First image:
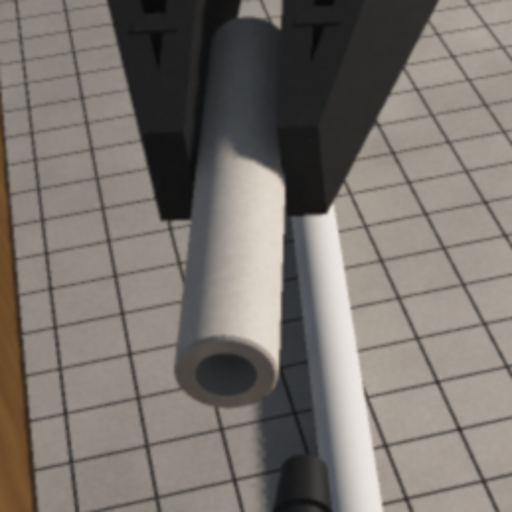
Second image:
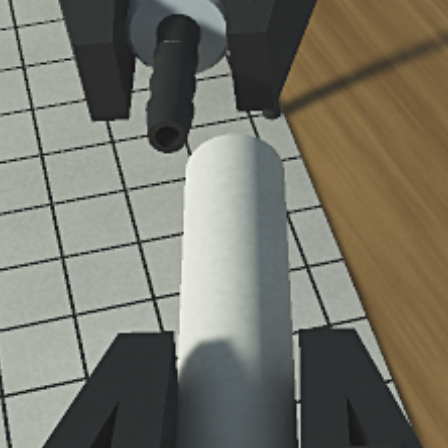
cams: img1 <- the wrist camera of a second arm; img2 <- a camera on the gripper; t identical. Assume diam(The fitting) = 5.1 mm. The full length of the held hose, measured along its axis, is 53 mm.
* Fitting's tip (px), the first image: (304,469)
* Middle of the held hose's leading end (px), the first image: (226,374)
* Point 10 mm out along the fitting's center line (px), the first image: (307,380)
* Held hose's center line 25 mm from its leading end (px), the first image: (239,199)
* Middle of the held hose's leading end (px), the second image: (235,171)
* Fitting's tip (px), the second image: (167,137)
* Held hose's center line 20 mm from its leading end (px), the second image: (235,324)
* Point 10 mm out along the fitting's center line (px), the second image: (160,197)
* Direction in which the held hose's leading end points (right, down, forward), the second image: [-0.04, -0.54, 0.84]
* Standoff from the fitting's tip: 9.1 mm
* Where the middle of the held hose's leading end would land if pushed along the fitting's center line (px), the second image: (237,117)
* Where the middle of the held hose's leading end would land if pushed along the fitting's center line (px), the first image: (218,456)
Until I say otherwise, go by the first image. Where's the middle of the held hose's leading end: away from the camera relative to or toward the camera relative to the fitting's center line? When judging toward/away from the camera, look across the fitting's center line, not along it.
Toward
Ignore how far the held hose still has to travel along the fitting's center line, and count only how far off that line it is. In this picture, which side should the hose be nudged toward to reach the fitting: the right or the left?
It should be nudged toward the right.
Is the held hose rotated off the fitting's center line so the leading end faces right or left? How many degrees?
1° right
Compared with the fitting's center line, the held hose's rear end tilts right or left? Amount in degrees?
1° left
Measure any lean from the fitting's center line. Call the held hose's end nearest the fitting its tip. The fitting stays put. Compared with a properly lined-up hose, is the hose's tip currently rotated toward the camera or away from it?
The tip is rotated 3° toward the camera.
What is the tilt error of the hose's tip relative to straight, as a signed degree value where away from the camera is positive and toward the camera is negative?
-3°
